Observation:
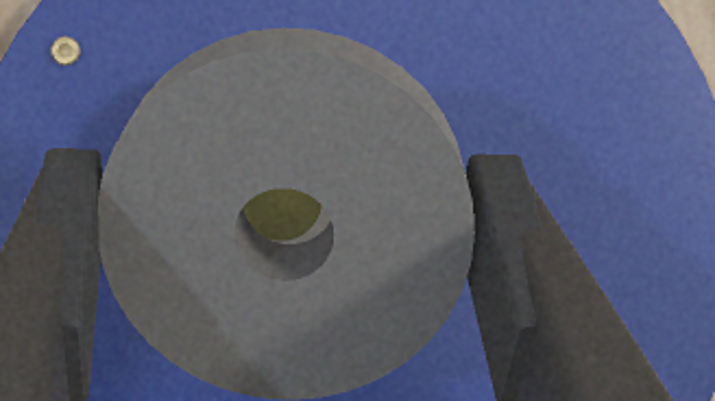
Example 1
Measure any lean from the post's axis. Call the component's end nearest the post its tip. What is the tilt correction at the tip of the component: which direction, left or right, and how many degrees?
Left, 8°
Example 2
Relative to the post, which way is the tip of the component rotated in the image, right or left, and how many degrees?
Right, 8 degrees
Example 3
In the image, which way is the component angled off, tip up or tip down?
Tip up
